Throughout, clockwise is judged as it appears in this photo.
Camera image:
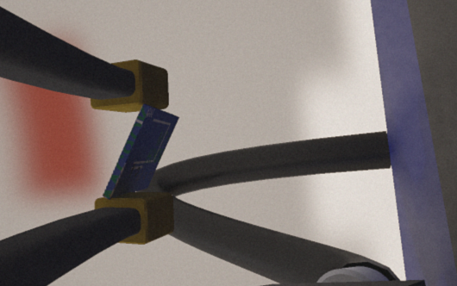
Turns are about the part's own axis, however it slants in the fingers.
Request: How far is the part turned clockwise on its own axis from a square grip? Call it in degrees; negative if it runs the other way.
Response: 27
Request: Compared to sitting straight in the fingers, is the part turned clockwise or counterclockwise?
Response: clockwise
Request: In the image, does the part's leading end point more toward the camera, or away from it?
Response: away
